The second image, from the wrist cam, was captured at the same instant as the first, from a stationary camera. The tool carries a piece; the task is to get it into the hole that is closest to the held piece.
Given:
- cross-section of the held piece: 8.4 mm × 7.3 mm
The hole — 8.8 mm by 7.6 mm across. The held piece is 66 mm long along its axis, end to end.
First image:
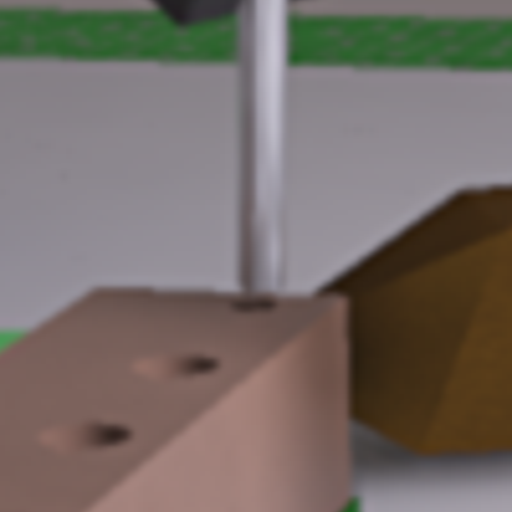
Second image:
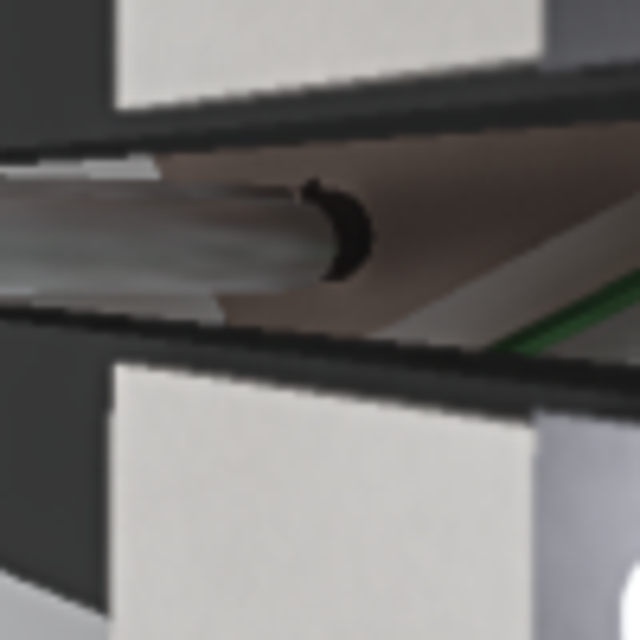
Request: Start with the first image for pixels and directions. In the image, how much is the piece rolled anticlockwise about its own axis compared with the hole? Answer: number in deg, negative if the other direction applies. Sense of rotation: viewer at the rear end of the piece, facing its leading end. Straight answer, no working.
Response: -8
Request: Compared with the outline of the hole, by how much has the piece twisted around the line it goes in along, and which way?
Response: Clockwise, 8°.
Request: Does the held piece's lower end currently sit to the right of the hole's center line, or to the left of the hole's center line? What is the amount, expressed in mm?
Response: 1.3 mm right
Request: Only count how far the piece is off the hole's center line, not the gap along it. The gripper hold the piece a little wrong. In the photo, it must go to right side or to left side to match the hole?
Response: Left side
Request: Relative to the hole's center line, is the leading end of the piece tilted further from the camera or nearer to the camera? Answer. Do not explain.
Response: Further
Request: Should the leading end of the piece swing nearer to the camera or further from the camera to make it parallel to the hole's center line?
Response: Nearer
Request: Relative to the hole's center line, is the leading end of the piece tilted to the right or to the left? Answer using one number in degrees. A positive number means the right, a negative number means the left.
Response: -2
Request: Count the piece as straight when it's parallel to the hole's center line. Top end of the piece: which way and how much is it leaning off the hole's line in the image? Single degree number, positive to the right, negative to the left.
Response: 2°
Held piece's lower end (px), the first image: (261, 285)
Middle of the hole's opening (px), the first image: (254, 305)
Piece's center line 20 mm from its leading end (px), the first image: (262, 163)
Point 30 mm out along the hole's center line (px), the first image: (248, 117)
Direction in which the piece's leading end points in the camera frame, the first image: [0.00, 0.96, 0.29]
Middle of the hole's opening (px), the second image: (331, 235)
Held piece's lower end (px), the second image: (297, 244)
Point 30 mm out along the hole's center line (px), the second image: (117, 250)
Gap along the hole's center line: 3.3 mm
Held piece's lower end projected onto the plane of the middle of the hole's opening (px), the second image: (318, 243)
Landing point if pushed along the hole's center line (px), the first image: (262, 305)
